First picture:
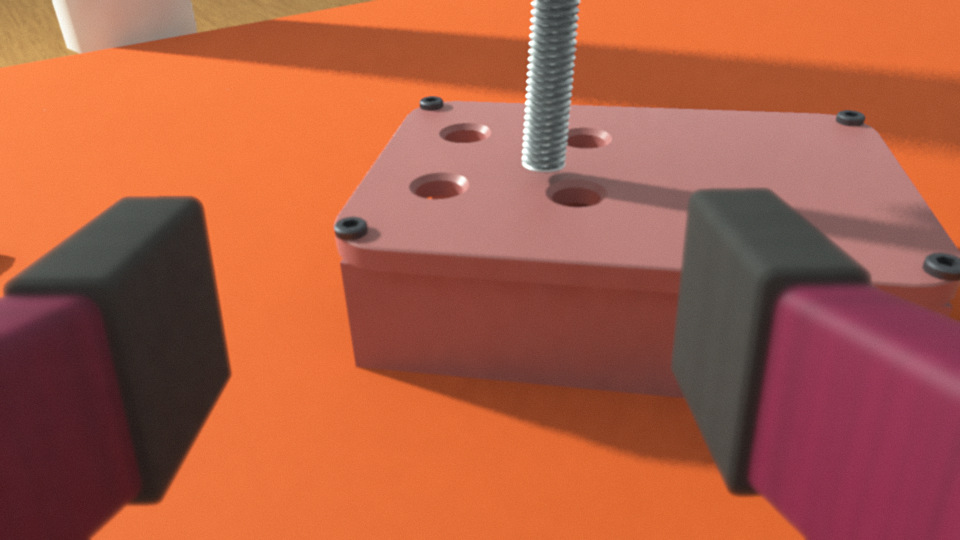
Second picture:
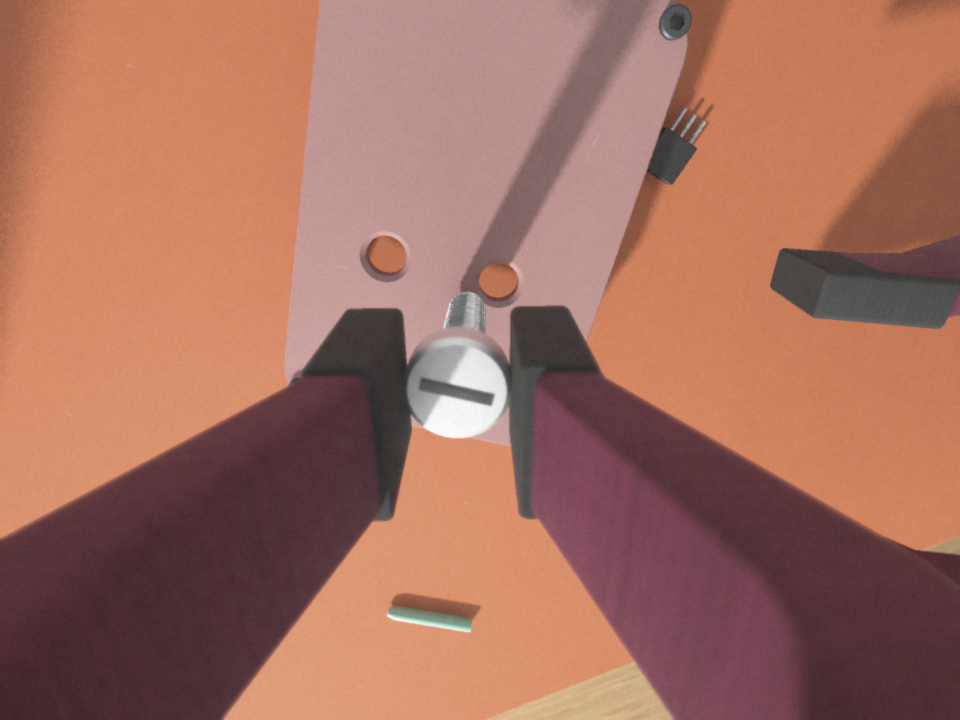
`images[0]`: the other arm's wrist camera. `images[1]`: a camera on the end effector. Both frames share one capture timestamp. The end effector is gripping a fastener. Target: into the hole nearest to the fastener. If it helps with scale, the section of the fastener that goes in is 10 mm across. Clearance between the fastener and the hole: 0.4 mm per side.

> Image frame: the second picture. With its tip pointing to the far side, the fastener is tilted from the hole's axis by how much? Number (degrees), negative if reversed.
+3

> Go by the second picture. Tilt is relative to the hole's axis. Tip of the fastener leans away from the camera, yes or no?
Yes

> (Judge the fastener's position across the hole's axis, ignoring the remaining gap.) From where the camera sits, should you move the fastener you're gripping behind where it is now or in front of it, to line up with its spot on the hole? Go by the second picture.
In front
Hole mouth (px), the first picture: (576, 192)
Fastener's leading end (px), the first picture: (543, 165)
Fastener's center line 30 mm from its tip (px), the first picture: (553, 29)
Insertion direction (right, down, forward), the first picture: [0.03, 0.84, 0.54]
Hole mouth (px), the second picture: (498, 283)
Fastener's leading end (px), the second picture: (467, 309)
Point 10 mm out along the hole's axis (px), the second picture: (500, 294)
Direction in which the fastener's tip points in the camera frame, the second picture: [0.01, -0.35, 0.94]
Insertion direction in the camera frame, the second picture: [-0.01, -0.41, 0.91]
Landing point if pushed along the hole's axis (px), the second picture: (467, 305)
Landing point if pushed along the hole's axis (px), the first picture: (543, 177)
